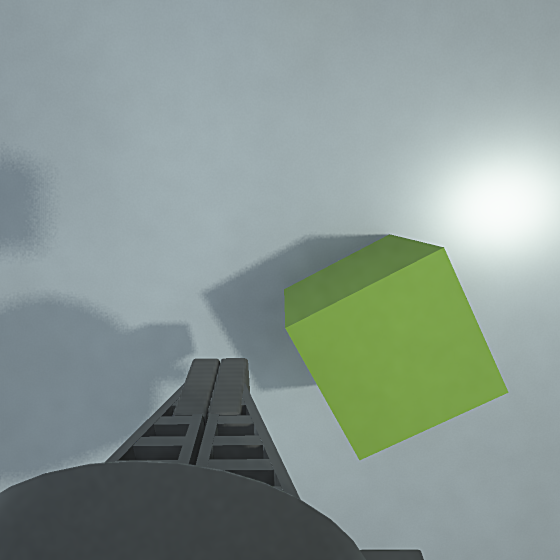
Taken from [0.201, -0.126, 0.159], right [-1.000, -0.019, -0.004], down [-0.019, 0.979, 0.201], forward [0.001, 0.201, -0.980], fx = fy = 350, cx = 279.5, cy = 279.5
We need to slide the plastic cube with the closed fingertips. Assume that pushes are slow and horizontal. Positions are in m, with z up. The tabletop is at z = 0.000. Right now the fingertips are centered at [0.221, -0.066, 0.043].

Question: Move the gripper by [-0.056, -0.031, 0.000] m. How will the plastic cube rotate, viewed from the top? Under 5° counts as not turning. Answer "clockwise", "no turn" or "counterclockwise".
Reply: clockwise

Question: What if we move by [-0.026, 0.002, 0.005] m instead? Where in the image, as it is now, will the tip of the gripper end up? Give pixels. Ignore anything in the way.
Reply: [293, 387]

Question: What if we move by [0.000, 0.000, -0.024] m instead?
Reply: [231, 349]

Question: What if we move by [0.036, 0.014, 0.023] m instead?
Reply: [91, 453]
